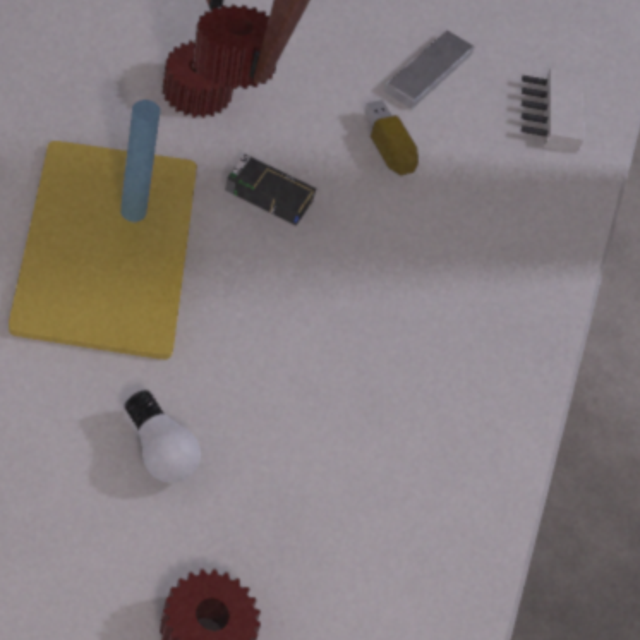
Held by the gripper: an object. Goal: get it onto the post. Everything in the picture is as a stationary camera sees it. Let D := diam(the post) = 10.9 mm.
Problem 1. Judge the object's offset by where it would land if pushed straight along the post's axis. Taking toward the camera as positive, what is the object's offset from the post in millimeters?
-21.9 mm

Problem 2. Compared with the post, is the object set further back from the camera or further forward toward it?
Further back

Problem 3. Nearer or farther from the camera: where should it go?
nearer

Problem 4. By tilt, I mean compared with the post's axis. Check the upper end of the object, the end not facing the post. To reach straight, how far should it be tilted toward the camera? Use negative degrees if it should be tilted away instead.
11°

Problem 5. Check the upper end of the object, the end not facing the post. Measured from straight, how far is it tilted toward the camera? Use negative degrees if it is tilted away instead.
-11°

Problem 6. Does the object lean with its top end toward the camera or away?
away

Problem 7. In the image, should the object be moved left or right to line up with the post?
Left

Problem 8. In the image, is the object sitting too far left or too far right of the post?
Right
